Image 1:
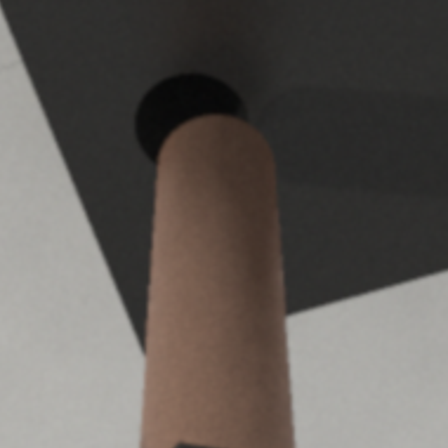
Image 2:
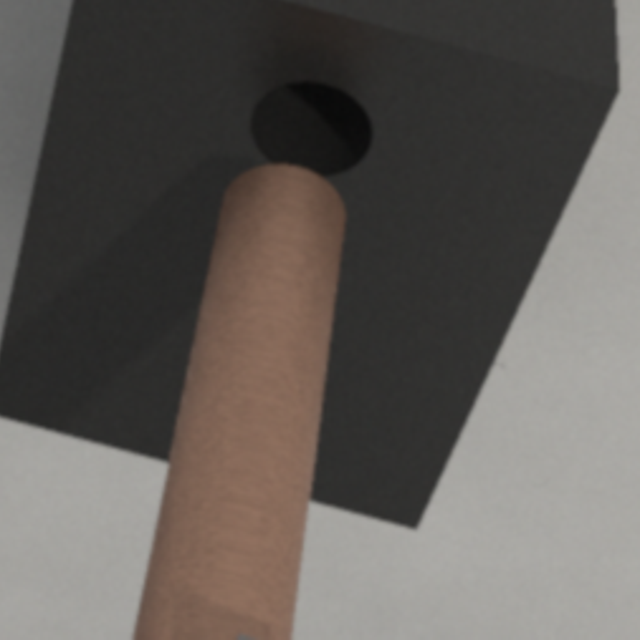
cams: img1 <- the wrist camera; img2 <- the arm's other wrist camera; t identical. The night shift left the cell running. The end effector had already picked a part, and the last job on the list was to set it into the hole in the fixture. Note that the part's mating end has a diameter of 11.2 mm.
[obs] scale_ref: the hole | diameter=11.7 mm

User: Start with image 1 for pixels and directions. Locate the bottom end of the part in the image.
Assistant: (216,168)

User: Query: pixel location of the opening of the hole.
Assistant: (191,125)

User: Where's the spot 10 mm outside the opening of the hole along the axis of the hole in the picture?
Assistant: (189,169)

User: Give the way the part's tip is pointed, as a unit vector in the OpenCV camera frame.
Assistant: [-0.04, -0.41, 0.91]

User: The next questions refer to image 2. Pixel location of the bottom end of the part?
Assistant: (283,211)

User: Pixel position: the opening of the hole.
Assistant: (311,130)

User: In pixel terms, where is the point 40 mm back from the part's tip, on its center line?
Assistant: (223,572)

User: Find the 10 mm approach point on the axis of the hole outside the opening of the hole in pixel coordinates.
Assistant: (299,198)

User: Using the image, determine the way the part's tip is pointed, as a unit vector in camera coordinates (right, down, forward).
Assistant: [0.15, -0.59, 0.79]

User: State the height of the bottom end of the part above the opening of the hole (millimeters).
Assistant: 9.5 mm

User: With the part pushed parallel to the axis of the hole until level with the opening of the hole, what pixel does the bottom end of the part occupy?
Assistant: (295,146)

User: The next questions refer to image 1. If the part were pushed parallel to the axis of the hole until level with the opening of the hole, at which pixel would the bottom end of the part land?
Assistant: (216,126)

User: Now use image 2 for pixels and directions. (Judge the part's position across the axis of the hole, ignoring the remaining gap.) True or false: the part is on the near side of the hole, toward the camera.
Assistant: False

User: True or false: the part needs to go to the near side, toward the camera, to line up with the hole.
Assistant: True

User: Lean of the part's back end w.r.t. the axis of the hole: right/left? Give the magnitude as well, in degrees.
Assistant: Right, 1°

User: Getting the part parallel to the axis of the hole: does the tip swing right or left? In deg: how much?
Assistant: Right, 1°

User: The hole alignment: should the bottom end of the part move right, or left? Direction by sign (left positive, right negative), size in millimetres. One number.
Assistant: -1.2

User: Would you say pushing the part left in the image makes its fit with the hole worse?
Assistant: Yes

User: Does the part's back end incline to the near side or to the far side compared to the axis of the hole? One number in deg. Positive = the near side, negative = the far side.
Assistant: -1
